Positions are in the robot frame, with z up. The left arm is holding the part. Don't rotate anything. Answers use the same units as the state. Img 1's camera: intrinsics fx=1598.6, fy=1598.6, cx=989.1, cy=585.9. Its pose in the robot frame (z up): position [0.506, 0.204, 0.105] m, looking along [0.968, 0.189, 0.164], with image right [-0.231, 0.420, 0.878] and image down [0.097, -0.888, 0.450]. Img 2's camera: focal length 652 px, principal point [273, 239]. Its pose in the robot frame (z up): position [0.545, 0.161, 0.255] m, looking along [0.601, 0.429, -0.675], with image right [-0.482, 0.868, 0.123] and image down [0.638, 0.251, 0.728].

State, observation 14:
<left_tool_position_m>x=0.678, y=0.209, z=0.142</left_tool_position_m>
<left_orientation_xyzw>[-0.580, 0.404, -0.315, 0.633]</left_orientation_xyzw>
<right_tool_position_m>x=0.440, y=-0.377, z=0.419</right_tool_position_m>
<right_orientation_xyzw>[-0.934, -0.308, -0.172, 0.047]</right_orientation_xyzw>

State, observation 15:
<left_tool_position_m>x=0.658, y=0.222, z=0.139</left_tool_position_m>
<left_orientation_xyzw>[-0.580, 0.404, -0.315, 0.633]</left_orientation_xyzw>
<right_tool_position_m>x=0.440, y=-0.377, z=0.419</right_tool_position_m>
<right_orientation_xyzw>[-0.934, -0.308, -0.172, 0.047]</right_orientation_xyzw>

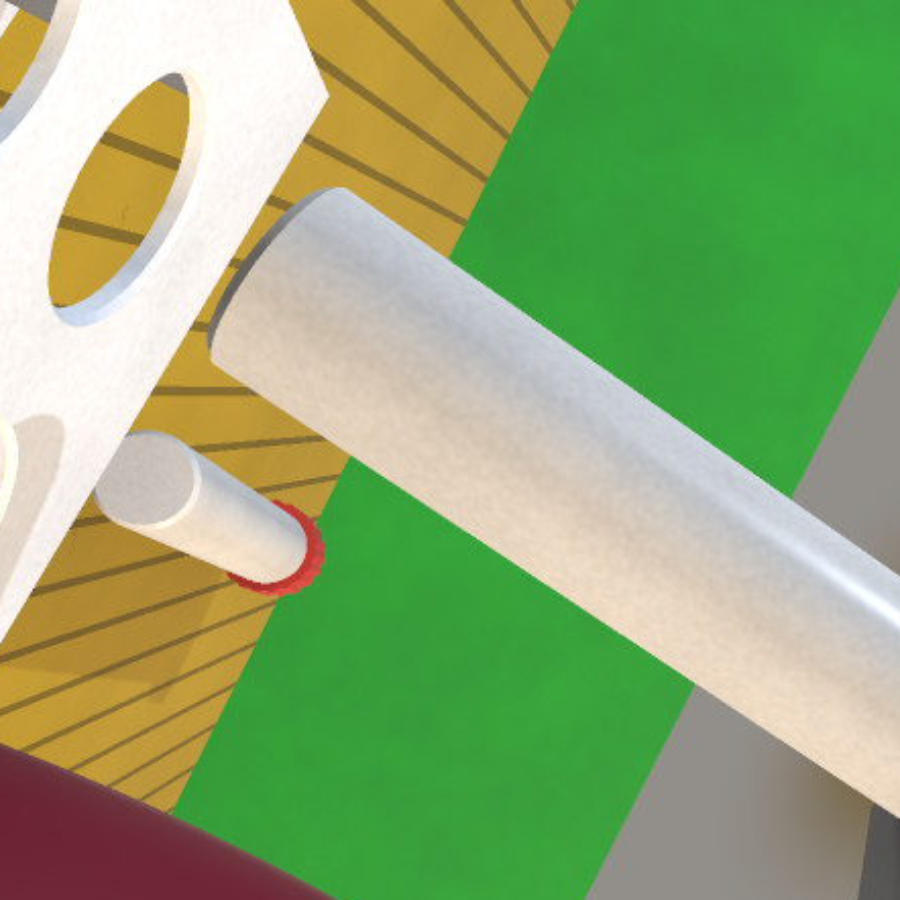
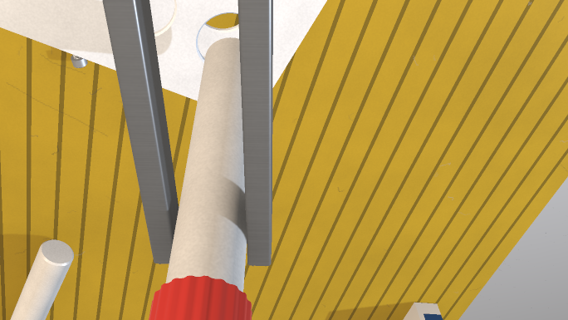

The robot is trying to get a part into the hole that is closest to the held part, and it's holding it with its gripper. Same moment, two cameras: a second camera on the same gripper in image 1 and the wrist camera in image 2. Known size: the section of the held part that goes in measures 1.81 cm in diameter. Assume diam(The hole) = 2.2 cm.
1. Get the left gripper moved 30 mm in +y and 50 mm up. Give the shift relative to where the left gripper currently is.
x=0.000, y=0.030, z=0.050
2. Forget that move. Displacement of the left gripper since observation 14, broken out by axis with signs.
x=-0.020, y=0.013, z=-0.003
